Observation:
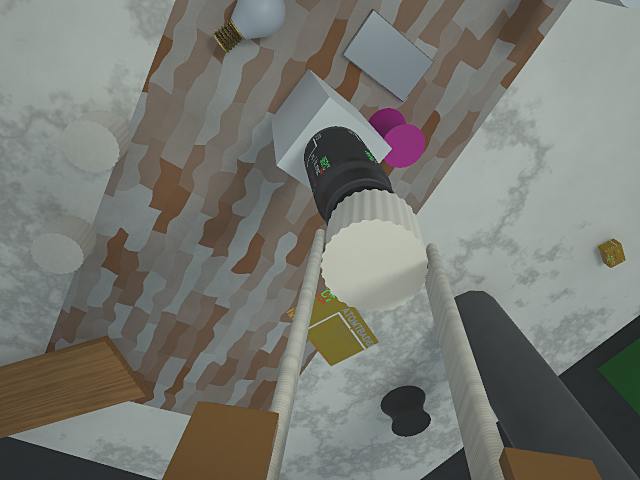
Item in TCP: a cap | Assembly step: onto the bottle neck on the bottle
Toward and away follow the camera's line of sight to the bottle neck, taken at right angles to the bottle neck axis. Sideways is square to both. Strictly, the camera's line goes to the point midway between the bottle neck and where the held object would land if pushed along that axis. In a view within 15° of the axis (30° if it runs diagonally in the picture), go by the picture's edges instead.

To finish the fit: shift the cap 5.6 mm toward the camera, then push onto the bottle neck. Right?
Not yet. Tilt the cap's rear end 10° right and 10° away from the camera, pivoting on its leading end. Then make that move, and guide it straight on.
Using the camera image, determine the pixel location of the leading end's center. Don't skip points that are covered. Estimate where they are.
(372, 231)
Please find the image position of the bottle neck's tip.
(362, 214)
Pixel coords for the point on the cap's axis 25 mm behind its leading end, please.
(373, 264)
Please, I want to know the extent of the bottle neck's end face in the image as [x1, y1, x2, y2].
[327, 180, 397, 245]
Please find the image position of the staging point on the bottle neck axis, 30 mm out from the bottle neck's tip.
(383, 257)
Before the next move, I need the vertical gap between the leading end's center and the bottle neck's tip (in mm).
5.0 mm
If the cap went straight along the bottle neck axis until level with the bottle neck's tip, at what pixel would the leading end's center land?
(369, 225)
